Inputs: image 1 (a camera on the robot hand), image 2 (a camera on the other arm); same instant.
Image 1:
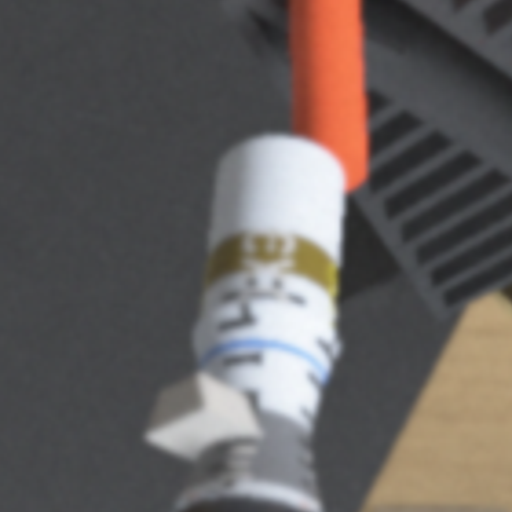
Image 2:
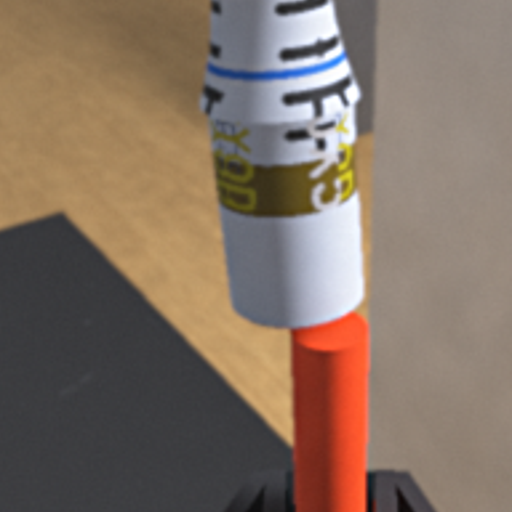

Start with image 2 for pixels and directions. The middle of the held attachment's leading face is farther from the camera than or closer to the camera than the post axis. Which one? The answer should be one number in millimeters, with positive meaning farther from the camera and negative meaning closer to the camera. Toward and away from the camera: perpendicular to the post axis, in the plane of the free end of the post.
3.1

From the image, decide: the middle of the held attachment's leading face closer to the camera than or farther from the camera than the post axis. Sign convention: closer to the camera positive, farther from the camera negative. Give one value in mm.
-3.1

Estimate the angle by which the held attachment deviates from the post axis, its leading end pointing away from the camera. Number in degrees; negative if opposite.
-4

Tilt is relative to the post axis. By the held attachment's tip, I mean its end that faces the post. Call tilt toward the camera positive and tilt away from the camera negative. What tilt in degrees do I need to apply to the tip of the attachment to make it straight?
-4°

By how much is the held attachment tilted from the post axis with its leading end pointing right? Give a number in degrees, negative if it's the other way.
3

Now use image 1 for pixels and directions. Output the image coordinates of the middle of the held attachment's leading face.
(280, 175)

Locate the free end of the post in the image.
(330, 171)

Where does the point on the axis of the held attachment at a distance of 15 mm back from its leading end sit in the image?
(265, 341)

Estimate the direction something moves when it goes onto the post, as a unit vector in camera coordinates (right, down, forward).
[0.00, -0.92, 0.40]

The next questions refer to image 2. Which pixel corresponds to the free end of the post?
(328, 328)

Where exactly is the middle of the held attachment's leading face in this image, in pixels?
(296, 299)

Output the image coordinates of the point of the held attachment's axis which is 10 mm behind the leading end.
(285, 171)

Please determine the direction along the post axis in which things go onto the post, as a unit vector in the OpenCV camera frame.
[0.00, 0.83, 0.55]

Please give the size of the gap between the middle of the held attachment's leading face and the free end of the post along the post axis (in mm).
0.6

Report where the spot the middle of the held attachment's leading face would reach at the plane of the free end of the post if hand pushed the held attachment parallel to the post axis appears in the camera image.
(297, 305)

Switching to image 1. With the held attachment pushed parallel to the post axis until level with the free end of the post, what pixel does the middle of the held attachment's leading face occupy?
(280, 169)

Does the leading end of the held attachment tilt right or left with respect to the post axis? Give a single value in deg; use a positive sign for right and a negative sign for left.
5

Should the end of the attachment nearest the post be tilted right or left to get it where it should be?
left
